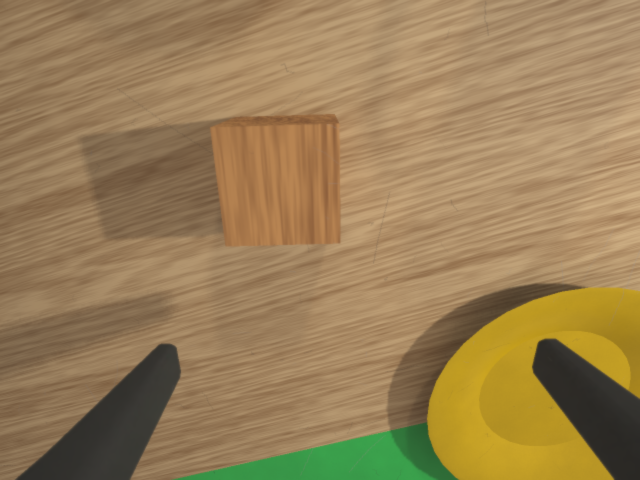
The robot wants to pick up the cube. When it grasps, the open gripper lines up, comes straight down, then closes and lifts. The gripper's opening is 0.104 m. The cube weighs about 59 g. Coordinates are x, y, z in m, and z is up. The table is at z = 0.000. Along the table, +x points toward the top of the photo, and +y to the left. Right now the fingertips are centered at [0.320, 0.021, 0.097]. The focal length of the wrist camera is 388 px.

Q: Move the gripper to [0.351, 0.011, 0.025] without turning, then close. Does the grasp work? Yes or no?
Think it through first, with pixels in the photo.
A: Open fingertips: [248, 191] and [487, 188]
Their height above the table: 0.025 m
Way in: a finger hits the cube at [229, 192].
Answer: No

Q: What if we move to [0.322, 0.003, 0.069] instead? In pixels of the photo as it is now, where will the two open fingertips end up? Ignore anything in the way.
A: [254, 304] and [546, 300]

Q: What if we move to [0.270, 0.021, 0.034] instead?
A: [235, 357] and [447, 354]
